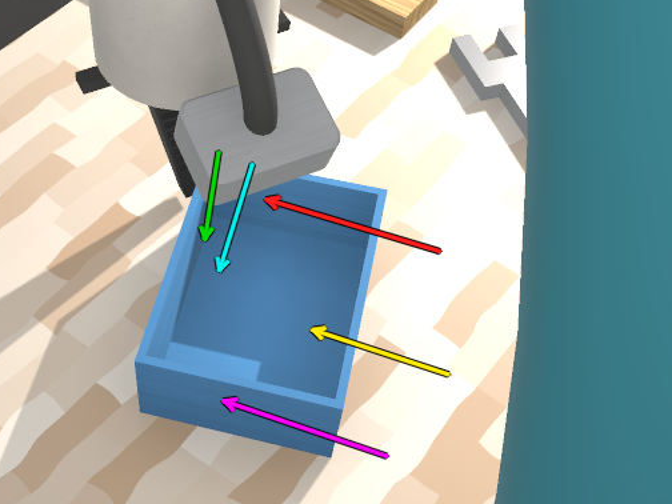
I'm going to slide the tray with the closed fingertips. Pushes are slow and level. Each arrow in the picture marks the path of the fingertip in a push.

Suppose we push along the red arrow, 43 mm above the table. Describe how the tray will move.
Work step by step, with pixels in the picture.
The push goes from (439, 251) to (266, 199).
In the picture, it goes mostly left.
The center of mass is at (265, 305). Projected to the push's height, it's at (268, 275).
The push's line passes above the center of mass.
Pushing left, above the center of mass, turns it counterclockwise.
Answer: It slides, and turns counterclockwise by about 35° (seen from above).
